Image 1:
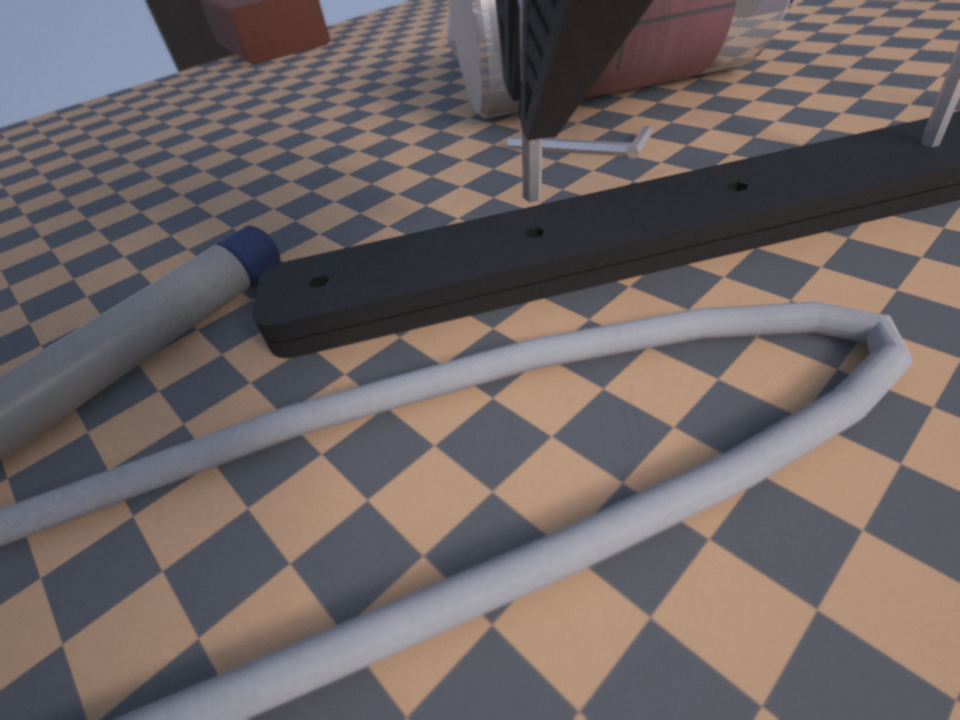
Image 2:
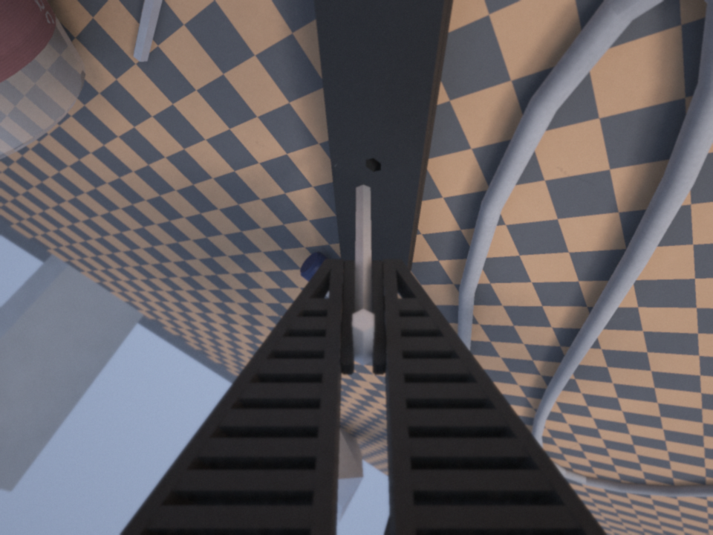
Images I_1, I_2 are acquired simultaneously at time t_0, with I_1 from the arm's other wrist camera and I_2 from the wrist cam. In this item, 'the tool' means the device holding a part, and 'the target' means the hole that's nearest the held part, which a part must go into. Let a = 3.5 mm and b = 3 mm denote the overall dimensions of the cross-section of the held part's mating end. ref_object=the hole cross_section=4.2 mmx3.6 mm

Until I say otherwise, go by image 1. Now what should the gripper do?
Swing the part's tail end 4° left and 20° farther from the camera, pivoting on its tip. Move the part 0.5 mm farther from the camera. Then slide it straight in.
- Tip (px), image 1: (531, 196)
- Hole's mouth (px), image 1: (534, 232)
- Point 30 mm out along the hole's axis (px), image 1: (520, 64)
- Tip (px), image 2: (363, 189)
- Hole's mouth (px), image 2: (373, 165)
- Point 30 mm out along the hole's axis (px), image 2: (318, 270)
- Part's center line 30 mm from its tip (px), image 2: (363, 317)
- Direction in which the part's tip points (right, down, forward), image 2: [0.00, -0.84, 0.54]
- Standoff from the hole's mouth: 7.8 mm
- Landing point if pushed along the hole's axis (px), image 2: (375, 165)
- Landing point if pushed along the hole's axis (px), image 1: (535, 234)
